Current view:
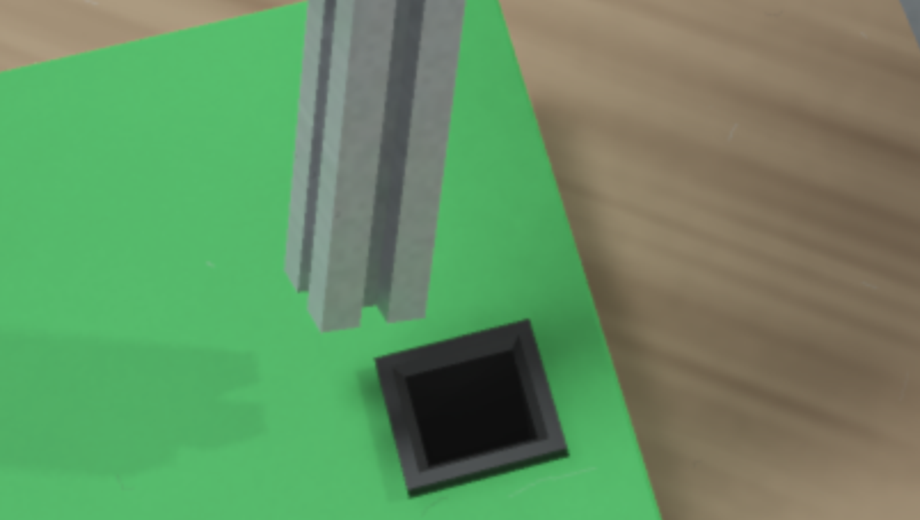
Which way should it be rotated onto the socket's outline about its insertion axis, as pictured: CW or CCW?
CW
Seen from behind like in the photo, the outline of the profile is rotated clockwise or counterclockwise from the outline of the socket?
counterclockwise
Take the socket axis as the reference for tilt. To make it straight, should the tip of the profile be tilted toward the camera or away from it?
The tip should be tilted 16.6° away from the camera.
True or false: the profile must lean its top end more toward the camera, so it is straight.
True
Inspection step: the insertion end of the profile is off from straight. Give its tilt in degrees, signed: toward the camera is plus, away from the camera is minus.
16.6°
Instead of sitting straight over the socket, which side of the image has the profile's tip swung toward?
Left
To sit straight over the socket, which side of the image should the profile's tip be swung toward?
Right
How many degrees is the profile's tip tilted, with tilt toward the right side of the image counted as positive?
-17.2°
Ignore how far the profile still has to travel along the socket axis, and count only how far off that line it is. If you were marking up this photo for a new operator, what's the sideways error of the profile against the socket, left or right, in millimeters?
Left, 7.8 mm
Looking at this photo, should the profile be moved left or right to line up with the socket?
It should be moved right.
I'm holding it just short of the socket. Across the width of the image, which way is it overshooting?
To the left.
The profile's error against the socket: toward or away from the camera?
Away
